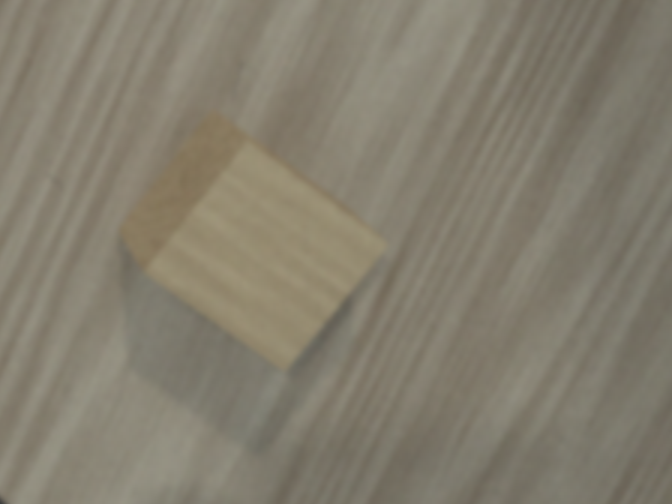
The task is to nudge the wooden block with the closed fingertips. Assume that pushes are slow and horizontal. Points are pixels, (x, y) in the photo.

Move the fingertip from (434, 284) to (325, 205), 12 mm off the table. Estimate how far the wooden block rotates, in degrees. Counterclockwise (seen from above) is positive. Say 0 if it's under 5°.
30

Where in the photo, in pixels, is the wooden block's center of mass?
(247, 236)
